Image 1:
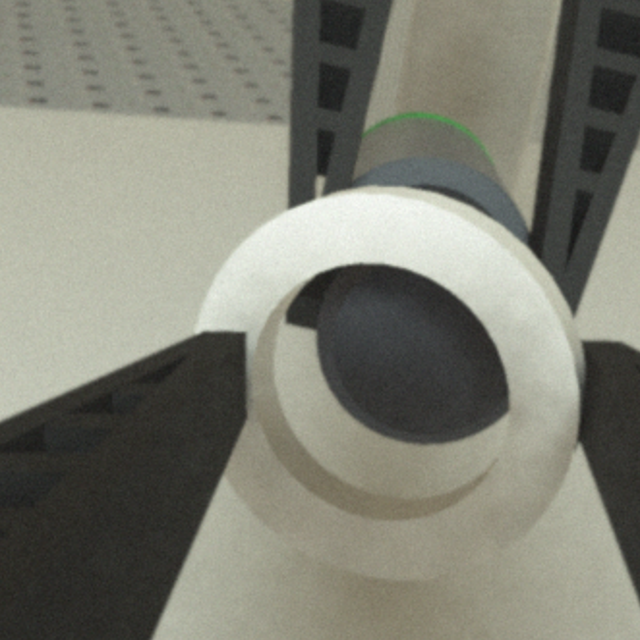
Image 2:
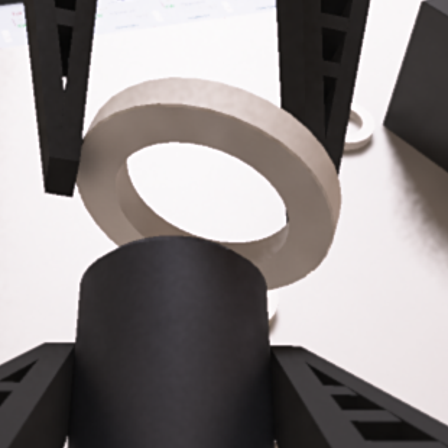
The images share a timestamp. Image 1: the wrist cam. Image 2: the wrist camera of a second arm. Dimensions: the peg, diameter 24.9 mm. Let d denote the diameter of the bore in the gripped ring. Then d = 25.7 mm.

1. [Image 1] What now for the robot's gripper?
Tilt the gripped ring's back end 17 degrees to the right, pivoting on its leading end. Move the gripped ring 3.7 mm to the right. Then guide it straight on.
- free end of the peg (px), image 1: [428, 345]
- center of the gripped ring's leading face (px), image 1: [393, 378]
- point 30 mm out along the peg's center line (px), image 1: [436, 449]
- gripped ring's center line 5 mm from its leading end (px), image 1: [377, 394]
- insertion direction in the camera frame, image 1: [-0.02, -0.28, 0.96]
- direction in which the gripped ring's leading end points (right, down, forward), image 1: [0.27, -0.26, 0.93]
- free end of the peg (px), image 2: [173, 280]
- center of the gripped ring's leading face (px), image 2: [200, 210]
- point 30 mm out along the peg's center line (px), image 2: [176, 112]
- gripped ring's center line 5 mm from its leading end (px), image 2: [210, 185]
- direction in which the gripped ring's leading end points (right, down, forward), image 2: [-0.28, 0.80, -0.53]
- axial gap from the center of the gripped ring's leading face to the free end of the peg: 12.0 mm
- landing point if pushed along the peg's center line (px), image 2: [200, 282]
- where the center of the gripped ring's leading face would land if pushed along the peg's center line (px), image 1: [394, 343]

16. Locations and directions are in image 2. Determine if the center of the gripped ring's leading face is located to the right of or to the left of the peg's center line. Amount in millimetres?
right, 3.7 mm

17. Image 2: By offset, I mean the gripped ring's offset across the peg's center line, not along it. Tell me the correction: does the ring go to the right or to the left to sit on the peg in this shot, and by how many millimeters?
To the left, 3.7 millimeters

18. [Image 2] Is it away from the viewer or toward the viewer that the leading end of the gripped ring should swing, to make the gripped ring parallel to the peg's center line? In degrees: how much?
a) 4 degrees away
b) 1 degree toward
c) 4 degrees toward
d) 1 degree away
a

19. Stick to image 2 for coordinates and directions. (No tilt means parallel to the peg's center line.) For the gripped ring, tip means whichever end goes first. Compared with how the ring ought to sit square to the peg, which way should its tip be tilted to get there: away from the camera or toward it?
Away from the camera
